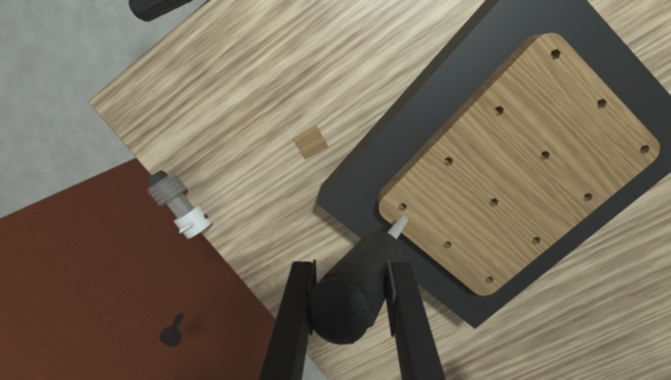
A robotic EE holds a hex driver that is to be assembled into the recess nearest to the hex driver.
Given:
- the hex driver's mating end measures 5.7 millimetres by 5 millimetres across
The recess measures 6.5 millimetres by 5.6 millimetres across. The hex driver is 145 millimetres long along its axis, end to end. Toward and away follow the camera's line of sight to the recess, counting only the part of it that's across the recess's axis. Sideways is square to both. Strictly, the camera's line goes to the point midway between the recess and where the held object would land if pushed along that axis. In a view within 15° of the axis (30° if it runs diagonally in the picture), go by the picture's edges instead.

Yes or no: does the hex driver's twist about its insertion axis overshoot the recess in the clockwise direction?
No

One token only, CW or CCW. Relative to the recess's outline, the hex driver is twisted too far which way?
CCW

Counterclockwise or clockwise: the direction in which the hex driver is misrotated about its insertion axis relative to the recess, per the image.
counterclockwise

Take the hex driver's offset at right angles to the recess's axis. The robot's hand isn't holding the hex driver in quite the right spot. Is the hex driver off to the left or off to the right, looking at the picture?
It's off to the left.

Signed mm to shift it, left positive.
-2 mm

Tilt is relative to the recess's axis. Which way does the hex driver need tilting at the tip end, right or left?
Left

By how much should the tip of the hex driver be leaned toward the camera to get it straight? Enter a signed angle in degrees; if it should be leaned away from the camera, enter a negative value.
18°
